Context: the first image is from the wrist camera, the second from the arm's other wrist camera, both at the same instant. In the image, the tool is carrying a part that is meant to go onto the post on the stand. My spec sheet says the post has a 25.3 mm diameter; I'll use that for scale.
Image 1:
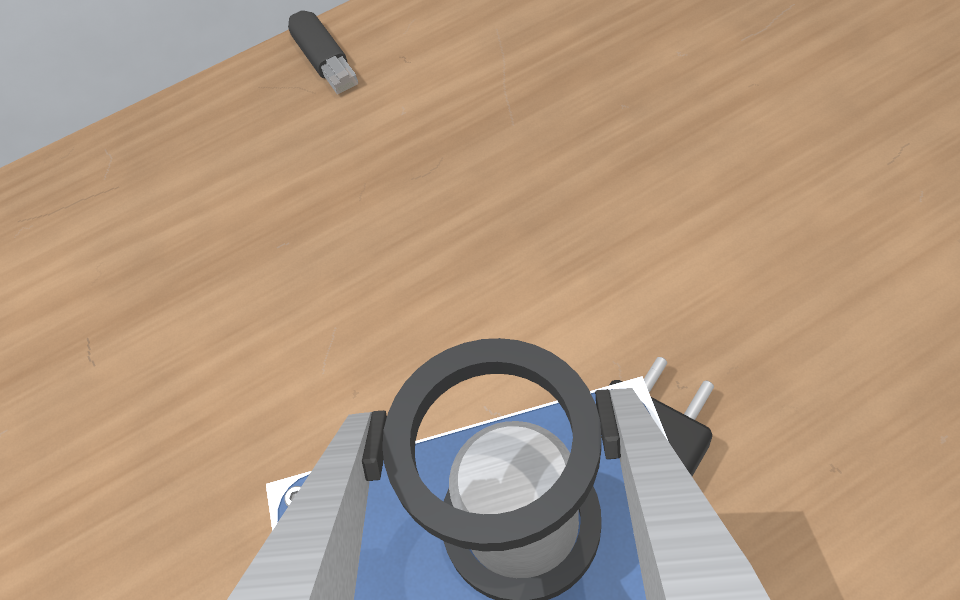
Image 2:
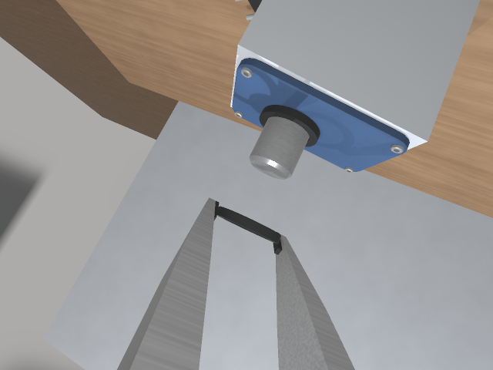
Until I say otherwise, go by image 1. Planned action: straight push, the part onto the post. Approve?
No. Move the part 2.0 mm to the right and 4.8 mm further from the camera. Then slide it straight on.
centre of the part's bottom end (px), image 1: (493, 445)
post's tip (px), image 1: (512, 477)
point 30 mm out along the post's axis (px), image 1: (499, 415)
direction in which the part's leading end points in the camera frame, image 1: [0.10, 0.52, 0.85]
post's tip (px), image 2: (268, 170)
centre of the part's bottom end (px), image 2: (249, 220)
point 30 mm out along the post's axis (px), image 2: (244, 220)
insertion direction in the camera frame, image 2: [0.43, -0.88, 0.18]
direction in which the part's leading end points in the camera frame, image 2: [0.43, -0.89, 0.17]
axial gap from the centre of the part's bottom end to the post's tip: 29.5 mm
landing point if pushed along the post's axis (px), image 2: (273, 170)
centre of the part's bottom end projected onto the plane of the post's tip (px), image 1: (507, 502)
